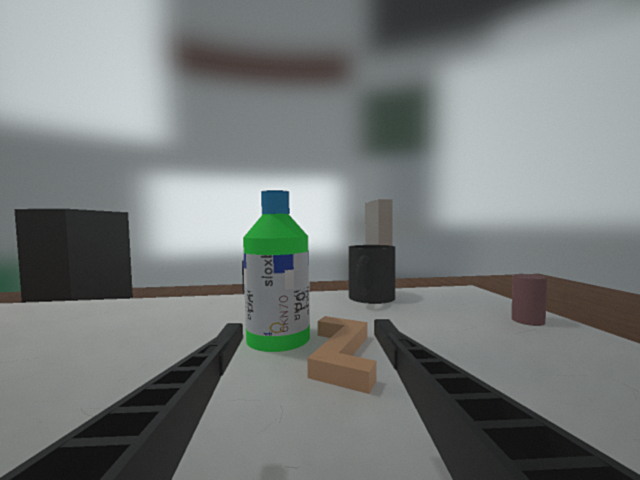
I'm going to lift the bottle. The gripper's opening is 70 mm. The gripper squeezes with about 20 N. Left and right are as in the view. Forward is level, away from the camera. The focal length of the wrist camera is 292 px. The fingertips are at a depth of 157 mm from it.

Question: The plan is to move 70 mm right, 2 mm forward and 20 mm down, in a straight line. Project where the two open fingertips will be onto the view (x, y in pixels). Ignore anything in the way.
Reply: (373, 364) and (499, 360)

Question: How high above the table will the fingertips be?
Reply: 41 mm

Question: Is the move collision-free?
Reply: Yes.

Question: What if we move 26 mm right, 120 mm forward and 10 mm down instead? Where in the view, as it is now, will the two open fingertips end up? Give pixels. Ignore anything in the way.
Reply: (304, 293) and (378, 291)

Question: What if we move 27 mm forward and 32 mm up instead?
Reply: (253, 264) and (365, 262)

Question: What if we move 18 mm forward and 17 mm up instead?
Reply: (250, 291) and (368, 289)

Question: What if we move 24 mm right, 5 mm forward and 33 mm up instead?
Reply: (287, 267) and (414, 265)
